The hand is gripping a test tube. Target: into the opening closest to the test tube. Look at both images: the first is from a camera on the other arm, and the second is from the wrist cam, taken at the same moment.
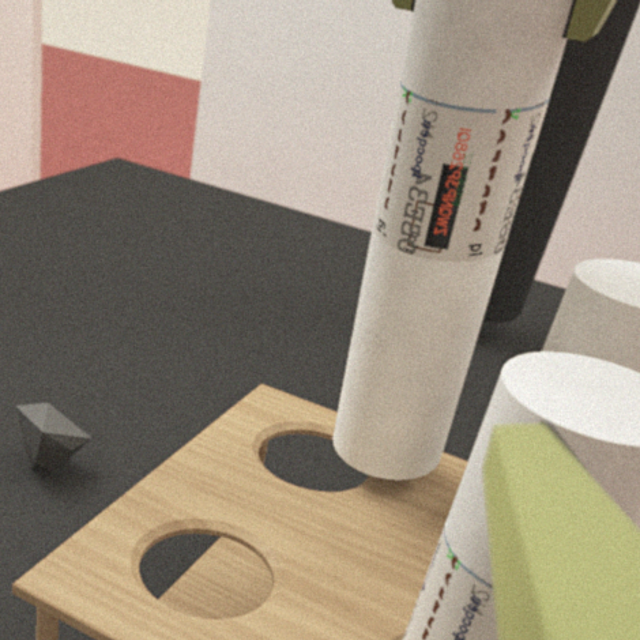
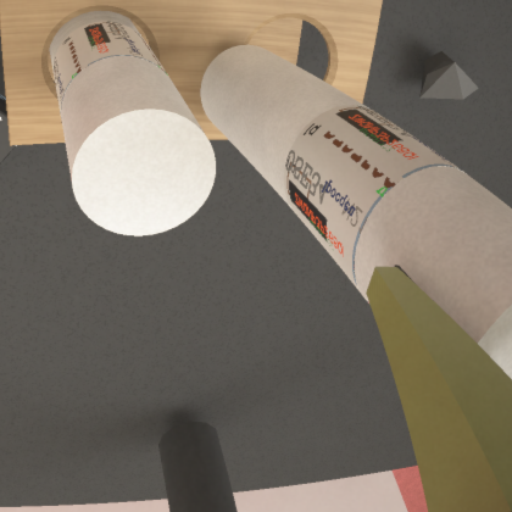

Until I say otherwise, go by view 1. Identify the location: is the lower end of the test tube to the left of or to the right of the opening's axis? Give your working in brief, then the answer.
Leading end at (386, 447), opening at (314, 454)
Gap along the axis ≈ 6.4 mm
Pushed straight in, it lands at (380, 467)
Its miss has a component of 66.5 px to the right
Scale that way ≈ 3.69 px/mm
Offset = 66.5 / 3.69 = 18.0 mm
Answer: right

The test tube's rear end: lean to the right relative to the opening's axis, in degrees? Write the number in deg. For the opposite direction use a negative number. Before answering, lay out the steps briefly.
Leading end at (386, 447)
50 mm back along its center line: (427, 279)
If it were straight, that would be at (438, 271)
The difference has a component of 9.8 px to the left
At about 4.39 px/mm, that's 9.8 / 4.39 = 2.2 mm
Its rear end leans asin(2.2 / 50) = 3° that way, so its leading end points to the right
Answer: -3

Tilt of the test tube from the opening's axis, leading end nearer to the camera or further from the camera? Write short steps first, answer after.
If it were straight, the test tube would be seen about 60° from end-on
It's seen about 53° from end-on
Its rear end leans 60 - 53 = 7° nearer to the camera, so its leading end points further from the camera
Answer: further
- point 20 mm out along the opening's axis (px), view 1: (329, 391)
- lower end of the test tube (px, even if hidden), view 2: (244, 90)
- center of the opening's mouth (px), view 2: (289, 66)
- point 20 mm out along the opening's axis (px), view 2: (316, 90)
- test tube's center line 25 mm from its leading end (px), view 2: (277, 115)
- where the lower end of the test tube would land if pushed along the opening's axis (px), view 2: (237, 82)

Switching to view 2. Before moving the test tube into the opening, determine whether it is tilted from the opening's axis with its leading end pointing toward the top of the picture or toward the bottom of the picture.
down

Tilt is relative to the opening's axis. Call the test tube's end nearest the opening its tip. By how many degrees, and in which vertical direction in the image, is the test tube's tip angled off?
7° down

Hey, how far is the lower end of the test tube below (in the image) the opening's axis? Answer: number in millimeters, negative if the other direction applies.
+7.4
